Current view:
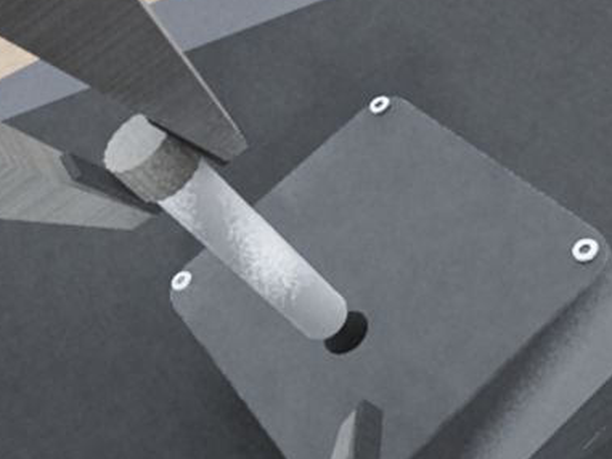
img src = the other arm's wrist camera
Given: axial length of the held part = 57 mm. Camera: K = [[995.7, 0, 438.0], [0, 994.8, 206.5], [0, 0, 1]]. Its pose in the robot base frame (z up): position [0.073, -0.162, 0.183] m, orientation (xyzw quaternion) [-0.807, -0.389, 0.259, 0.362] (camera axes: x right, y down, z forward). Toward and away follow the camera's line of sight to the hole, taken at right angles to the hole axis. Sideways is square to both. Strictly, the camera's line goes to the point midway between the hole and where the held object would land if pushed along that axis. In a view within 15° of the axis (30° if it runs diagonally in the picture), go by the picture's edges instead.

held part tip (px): x=326, y=318
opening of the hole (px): x=345, y=332
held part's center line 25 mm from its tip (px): x=253, y=250
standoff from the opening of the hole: 16.1 mm
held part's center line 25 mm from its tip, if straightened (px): x=260, y=245
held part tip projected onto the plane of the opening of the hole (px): x=363, y=359
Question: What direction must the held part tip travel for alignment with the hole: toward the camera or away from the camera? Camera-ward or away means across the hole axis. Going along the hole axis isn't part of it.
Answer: away
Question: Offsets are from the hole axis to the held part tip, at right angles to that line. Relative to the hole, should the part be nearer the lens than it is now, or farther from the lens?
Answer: Farther
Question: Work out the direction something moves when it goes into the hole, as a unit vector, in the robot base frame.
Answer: [0.00, 0.33, -0.94]
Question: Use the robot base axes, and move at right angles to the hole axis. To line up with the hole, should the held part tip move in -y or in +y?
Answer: +y
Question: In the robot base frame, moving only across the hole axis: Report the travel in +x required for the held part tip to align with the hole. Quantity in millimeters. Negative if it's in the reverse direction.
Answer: -9.1
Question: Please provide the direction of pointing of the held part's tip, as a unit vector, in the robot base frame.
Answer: [0.01, 0.38, -0.93]
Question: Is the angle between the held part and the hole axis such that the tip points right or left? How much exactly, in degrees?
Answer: 3° right
